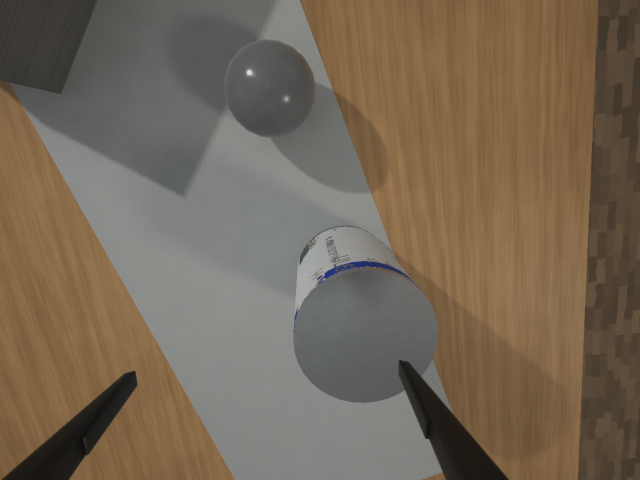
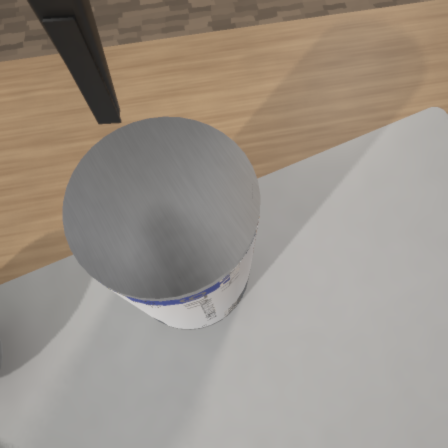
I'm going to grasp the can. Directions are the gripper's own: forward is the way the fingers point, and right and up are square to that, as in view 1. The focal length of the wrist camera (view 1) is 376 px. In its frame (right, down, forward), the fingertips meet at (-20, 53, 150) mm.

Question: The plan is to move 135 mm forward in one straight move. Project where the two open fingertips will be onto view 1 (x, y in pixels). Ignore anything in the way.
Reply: (215, 270) and (354, 266)

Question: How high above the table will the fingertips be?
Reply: 13 mm

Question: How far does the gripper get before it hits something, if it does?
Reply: About 39 mm
